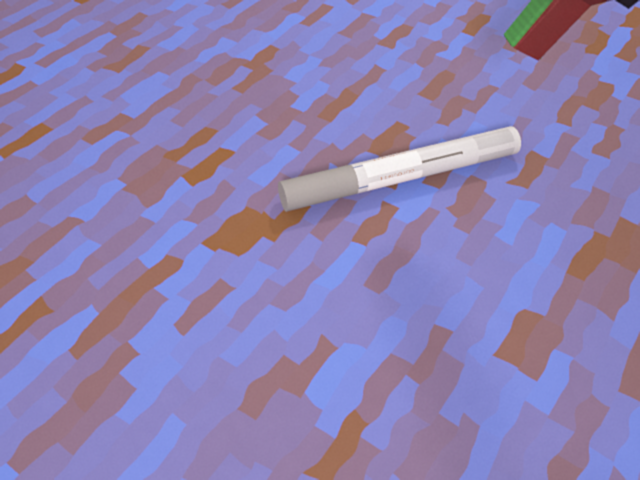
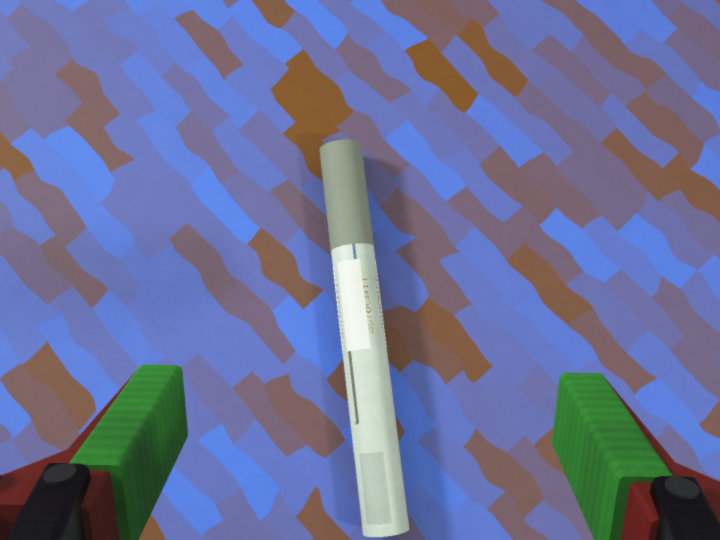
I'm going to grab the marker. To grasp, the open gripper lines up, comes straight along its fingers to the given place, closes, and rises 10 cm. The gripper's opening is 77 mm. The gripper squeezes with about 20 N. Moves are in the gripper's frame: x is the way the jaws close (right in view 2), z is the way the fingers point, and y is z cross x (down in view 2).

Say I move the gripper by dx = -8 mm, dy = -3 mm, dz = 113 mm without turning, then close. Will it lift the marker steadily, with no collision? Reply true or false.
true

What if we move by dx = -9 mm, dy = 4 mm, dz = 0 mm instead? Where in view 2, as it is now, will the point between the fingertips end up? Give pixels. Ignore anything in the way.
(324, 421)

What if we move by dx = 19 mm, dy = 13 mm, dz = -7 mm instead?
(462, 482)

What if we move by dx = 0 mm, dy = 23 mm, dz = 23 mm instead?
(369, 436)
